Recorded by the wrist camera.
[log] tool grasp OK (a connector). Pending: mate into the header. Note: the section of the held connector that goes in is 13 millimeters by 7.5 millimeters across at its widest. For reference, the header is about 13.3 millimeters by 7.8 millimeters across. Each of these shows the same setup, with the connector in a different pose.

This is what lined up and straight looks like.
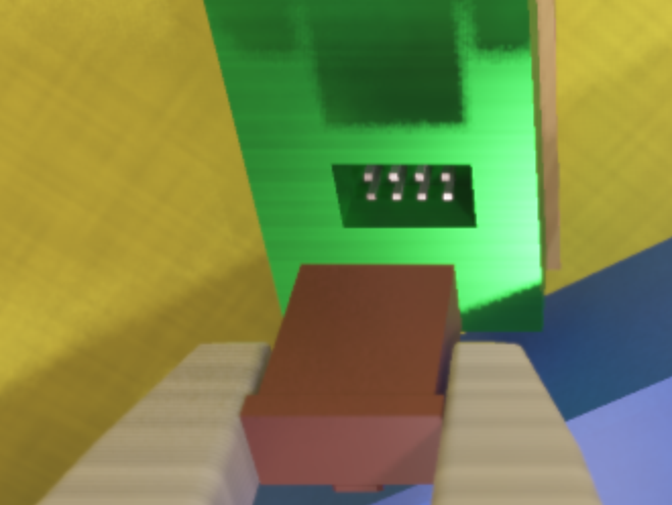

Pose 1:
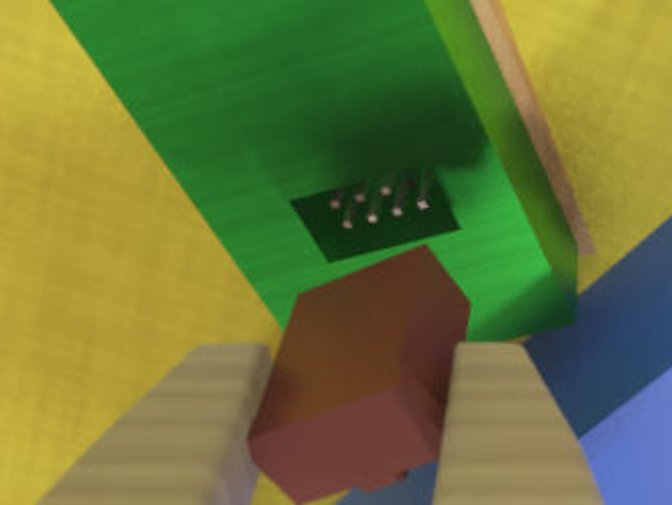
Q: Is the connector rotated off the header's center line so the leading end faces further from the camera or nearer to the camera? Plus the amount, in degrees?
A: 2 deg further

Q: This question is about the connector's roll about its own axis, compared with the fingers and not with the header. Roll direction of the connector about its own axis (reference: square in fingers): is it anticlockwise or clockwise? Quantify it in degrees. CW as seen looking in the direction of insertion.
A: 26 deg anticlockwise

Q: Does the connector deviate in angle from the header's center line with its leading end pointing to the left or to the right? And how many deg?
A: 1 deg right

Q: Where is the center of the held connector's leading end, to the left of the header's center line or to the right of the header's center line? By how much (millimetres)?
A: 2.4 mm right

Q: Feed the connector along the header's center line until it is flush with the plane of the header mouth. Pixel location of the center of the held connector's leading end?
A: (396, 248)

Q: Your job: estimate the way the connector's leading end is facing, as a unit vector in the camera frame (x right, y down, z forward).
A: [0.01, -0.59, 0.81]

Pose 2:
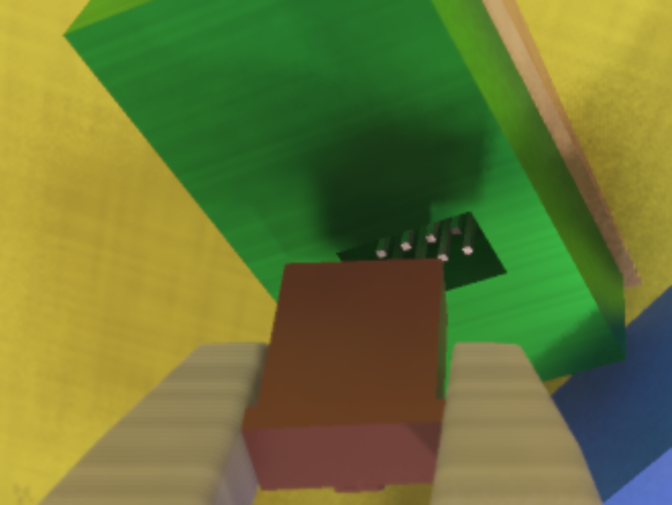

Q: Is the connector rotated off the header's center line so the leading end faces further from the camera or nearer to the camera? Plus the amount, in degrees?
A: 3 deg nearer

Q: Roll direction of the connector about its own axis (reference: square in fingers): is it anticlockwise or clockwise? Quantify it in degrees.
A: 2 deg clockwise

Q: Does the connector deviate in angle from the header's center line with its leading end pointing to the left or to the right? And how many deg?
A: 5 deg left

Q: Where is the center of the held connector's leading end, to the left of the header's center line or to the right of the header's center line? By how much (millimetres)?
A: 4.1 mm left

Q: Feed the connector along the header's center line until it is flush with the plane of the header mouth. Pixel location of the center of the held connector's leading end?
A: (376, 256)

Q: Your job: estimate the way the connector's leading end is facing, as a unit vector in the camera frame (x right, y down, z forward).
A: [-0.07, -0.68, 0.73]

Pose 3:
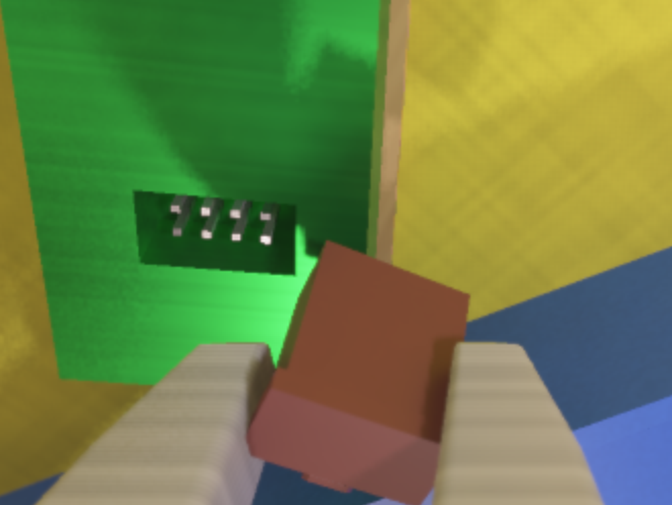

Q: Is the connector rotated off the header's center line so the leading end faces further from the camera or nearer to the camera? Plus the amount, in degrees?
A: 5 deg nearer

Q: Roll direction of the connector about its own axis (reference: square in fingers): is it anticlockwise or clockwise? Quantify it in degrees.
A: 28 deg clockwise

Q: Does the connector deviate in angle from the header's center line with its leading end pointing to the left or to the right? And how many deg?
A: 2 deg right

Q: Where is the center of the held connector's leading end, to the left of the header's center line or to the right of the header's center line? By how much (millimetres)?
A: 14.8 mm right

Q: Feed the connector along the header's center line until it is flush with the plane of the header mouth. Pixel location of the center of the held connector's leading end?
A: (387, 271)

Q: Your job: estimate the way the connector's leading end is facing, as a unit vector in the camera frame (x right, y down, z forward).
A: [0.00, -0.61, 0.79]

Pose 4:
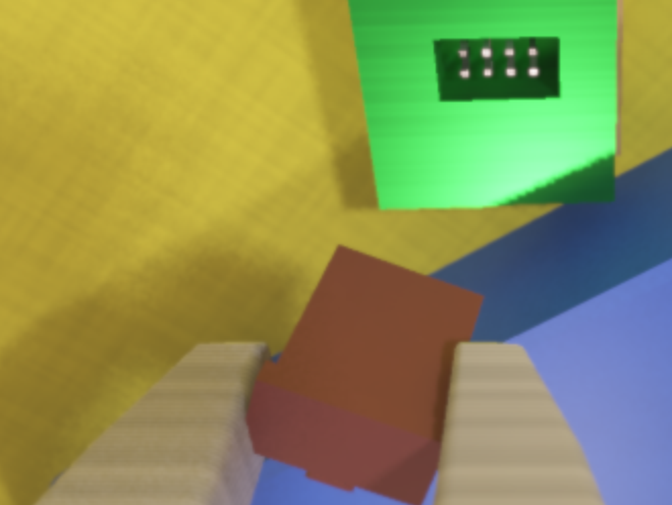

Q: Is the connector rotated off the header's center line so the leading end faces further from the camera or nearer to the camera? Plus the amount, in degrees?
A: 1 deg further

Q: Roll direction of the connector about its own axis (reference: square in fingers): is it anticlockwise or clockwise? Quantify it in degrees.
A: 20 deg clockwise

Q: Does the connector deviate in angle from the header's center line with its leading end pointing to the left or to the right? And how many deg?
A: 10 deg right

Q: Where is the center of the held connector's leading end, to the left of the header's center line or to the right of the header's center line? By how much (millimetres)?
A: 7.1 mm left

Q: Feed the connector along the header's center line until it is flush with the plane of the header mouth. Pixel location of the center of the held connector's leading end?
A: (428, 108)

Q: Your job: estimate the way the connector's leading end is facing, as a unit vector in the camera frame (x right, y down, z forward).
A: [0.12, -0.56, 0.82]
